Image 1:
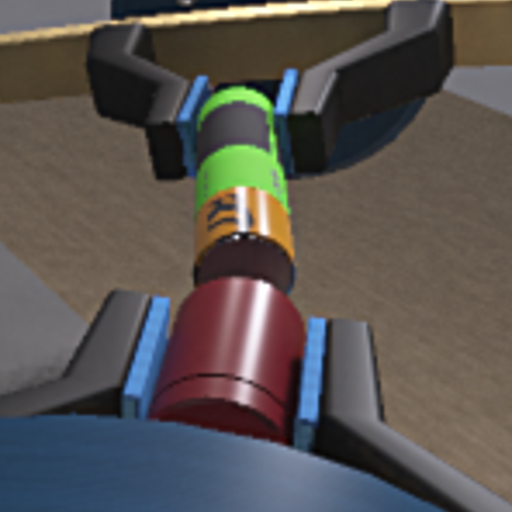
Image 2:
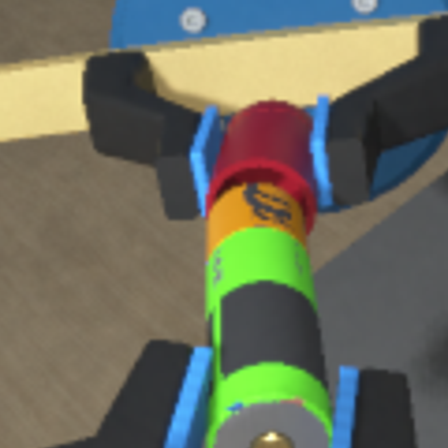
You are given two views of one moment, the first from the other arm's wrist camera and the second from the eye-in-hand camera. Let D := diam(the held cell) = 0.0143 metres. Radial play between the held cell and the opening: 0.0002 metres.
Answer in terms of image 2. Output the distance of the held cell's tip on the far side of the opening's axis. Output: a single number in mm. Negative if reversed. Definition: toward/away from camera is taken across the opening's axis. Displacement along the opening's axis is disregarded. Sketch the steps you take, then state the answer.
Image 2: tip at (255, 225), opening at (260, 209)
Image 1: tip at (244, 277), opening at (239, 332)
Let g be the gap along the axis, d the offset away from image 2's camera, and s the offset to the right in image 2
s ≈ -0.2 mm
In image 2 it looks 2.5 mm out along the axis: 0.48 g + 0.88 d = 2.5
In image 1 it looks 7.6 mm out along the axis: 0.61 g - 0.73 d - 0.32 s = 7.6
Solving: g = 9.5 mm, d = -2.4 mm
Answer: -2.4
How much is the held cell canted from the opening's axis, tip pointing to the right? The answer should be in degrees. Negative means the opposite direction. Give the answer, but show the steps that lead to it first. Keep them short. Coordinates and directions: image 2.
Tip at (255, 225)
30 mm back along its center line: (264, 343)
If it were straight, that would be at (231, 341)
The difference has a component of 32.6 px to the right
At about 8.0 px/mm, that's 32.6 / 8.0 = 4.1 mm
Its rear end leans asin(4.1 / 30) = 8° that way, so its tip points to the left
Answer: -8
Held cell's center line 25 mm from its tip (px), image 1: (240, 190)
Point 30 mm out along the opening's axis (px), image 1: (262, 216)
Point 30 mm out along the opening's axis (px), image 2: (237, 315)
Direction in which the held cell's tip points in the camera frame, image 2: [-0.03, -0.55, 0.83]
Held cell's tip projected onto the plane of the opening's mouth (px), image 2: (262, 195)
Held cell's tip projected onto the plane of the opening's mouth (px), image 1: (236, 317)
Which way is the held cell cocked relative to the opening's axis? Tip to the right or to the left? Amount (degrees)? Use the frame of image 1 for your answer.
8 degrees right
